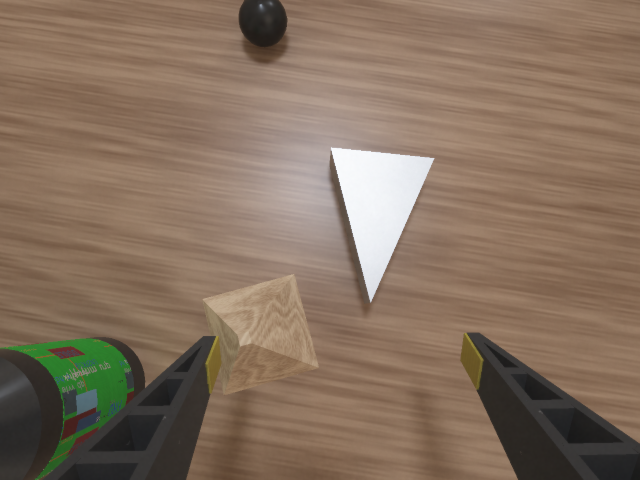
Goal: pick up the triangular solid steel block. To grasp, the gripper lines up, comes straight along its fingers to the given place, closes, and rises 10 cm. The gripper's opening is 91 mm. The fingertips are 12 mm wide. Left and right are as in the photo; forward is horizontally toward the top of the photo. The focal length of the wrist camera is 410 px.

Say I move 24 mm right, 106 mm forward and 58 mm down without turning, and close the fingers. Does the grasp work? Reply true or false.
false
